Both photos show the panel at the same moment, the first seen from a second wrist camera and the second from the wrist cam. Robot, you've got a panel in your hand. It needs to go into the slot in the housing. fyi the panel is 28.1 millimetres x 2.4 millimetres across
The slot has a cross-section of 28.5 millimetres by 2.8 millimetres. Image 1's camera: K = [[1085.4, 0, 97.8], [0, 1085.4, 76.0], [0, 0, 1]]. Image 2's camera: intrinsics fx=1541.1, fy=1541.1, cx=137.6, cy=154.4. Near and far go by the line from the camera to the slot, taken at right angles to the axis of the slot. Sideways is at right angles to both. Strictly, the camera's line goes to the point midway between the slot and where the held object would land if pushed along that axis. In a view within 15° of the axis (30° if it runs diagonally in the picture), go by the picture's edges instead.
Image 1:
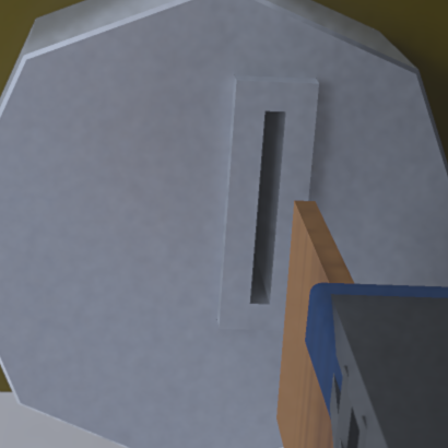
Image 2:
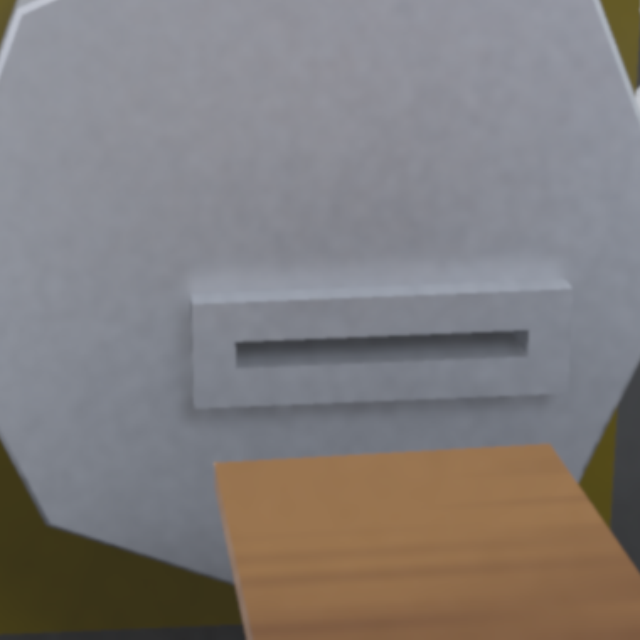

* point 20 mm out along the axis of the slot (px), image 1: (289, 274)
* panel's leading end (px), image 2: (382, 465)

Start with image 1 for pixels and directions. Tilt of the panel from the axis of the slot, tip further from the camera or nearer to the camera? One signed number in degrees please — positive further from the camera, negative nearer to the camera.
2

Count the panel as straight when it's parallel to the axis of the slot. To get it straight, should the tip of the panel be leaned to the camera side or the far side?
Lean it 2° to the camera side.

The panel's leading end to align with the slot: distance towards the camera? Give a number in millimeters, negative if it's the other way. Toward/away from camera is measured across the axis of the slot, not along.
3.8

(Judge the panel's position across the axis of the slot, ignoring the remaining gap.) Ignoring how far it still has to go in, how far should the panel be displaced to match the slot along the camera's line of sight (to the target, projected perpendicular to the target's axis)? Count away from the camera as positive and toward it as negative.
-3.8 mm
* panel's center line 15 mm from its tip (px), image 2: (423, 559)
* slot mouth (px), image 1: (267, 210)
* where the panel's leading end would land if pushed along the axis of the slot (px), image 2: (342, 356)
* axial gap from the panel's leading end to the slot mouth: 22.1 mm
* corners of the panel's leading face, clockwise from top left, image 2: (214, 461), (549, 442), (548, 468), (214, 488)
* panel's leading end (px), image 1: (295, 311)
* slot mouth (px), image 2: (382, 349)
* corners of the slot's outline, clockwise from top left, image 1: (264, 110), (285, 111), (269, 304), (249, 303)
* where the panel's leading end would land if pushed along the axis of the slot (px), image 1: (269, 236)
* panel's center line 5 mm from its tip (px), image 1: (301, 331)

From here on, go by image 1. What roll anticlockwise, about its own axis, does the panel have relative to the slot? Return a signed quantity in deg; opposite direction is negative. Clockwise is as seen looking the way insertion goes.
0
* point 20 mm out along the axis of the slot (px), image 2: (423, 444)
